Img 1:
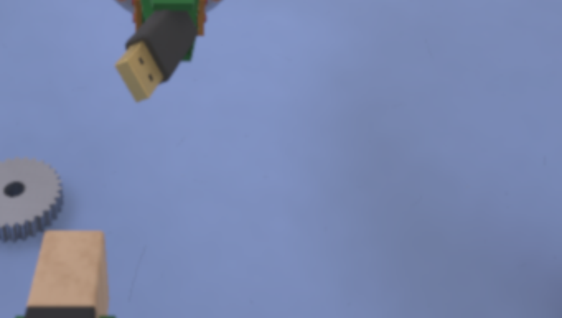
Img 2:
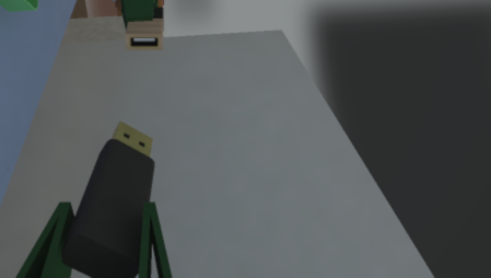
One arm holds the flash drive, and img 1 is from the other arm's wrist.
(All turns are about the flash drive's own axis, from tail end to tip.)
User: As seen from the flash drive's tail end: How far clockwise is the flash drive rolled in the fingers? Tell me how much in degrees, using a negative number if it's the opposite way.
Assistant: +31
